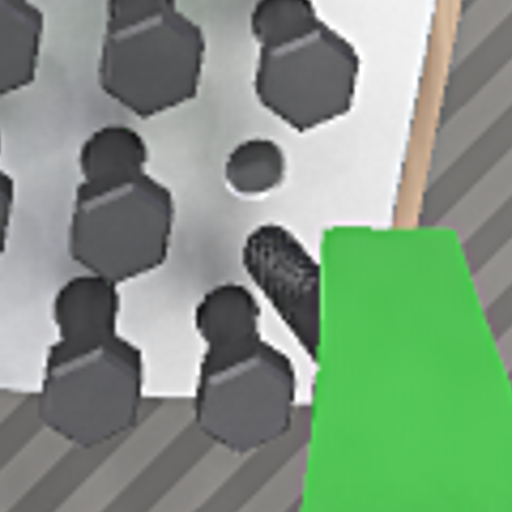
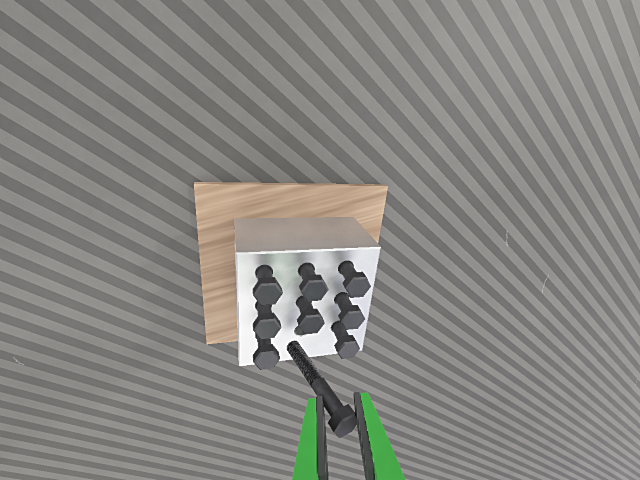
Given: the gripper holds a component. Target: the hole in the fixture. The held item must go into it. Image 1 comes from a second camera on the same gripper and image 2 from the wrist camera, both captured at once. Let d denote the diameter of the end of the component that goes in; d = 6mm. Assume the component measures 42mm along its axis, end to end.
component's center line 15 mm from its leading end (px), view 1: (303, 294)
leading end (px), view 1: (269, 252)
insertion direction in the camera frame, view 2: [-0.25, -0.43, 0.87]
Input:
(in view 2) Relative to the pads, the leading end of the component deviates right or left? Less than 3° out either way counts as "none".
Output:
left
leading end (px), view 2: (292, 345)
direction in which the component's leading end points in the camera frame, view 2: [-0.51, -0.41, 0.75]
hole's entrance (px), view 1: (255, 169)
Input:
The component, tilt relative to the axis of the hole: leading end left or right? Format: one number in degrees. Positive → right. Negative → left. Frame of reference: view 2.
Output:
-16
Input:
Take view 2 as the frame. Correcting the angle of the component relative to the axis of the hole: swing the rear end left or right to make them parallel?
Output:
left
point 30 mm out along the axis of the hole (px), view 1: (307, 335)
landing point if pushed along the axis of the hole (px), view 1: (258, 217)
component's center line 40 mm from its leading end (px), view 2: (344, 421)
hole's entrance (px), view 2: (301, 330)
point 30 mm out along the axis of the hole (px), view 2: (317, 383)
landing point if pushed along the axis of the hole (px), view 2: (289, 334)
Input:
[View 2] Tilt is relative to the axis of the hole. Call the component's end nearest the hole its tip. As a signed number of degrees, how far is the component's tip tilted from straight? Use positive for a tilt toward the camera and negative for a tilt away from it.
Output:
+5°
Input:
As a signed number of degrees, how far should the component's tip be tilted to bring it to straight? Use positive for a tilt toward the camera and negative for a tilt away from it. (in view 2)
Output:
-5°
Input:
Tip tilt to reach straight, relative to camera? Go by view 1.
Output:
15° toward the camera.
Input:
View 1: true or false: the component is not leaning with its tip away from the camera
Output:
false
